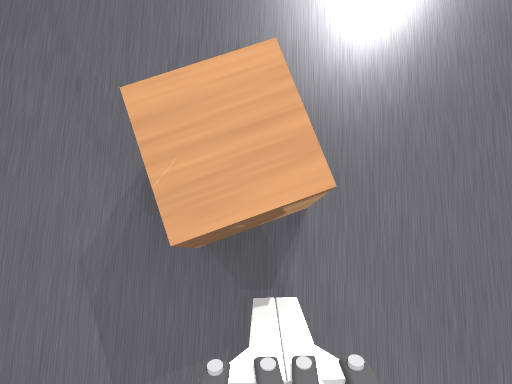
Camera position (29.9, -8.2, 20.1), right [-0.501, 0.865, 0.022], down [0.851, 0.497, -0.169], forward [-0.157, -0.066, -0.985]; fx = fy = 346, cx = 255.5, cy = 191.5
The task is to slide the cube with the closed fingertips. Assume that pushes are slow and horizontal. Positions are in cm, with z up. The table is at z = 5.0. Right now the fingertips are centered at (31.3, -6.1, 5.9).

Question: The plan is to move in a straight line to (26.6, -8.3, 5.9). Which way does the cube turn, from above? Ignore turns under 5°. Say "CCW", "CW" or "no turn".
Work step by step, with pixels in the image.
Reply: The push goes from (275, 309) to (285, 178).
In the image, it goes mostly up.
The center of mass is at (230, 158). Projected to the push's height, it's at (232, 168).
The push's line passes right of the center of mass.
Pushing up, right of the center of mass, turns it counterclockwise.
Answer: CCW

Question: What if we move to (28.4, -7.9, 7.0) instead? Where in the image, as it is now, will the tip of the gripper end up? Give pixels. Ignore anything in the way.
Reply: (275, 219)

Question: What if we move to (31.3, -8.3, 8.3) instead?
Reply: (223, 286)

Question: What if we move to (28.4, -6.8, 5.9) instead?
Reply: (296, 234)

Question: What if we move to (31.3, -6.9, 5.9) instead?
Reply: (257, 298)
